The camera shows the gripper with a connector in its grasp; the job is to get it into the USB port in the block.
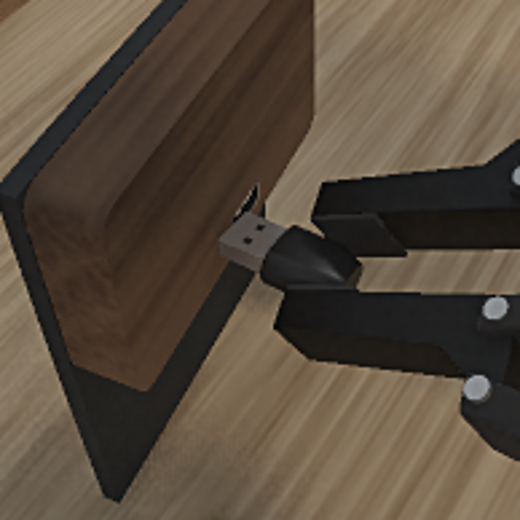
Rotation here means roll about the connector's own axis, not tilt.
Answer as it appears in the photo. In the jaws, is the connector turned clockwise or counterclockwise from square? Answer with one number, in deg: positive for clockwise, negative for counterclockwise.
+22.0

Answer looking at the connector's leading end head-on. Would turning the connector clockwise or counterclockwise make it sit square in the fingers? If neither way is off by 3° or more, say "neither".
clockwise

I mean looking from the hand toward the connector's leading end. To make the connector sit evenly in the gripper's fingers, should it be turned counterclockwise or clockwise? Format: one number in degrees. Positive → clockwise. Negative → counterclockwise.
-22.0

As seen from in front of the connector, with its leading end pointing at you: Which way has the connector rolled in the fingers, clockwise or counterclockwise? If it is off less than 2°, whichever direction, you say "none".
counterclockwise
